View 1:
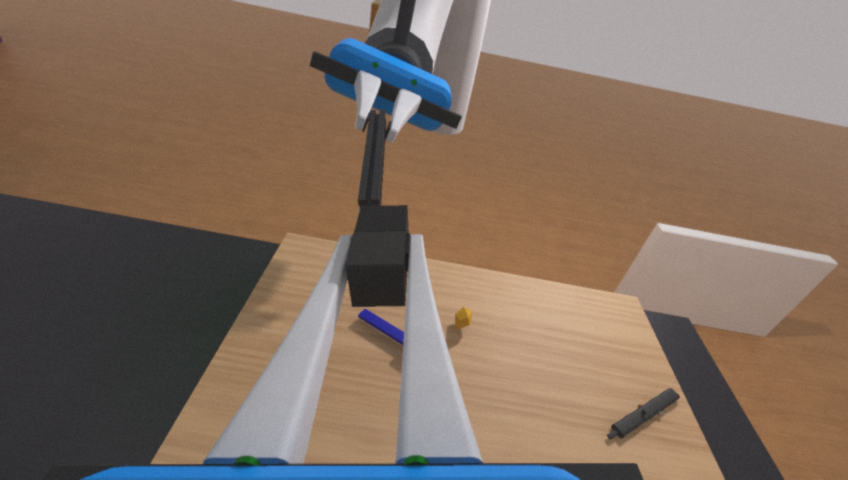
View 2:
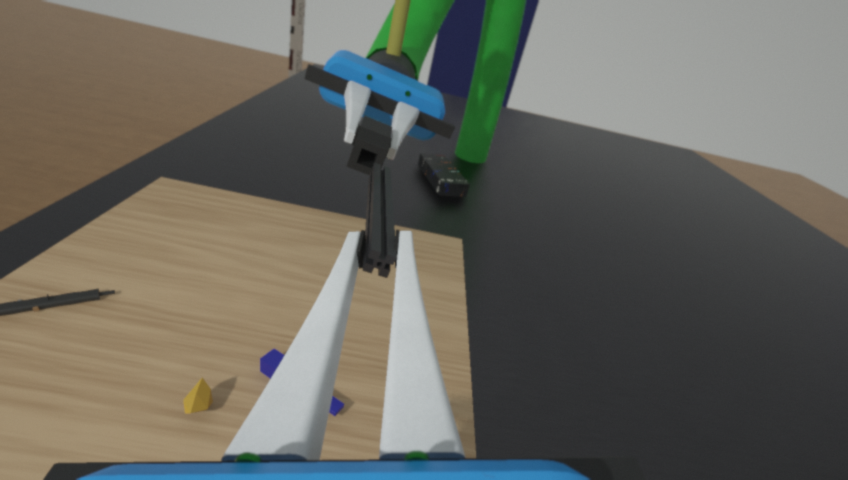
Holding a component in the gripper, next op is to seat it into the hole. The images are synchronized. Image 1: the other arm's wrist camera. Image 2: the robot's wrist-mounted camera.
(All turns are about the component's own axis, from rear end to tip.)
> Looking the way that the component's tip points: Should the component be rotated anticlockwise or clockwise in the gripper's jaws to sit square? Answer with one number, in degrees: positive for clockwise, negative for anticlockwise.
-25
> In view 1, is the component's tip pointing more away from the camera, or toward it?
toward
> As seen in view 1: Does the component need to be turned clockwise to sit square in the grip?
yes
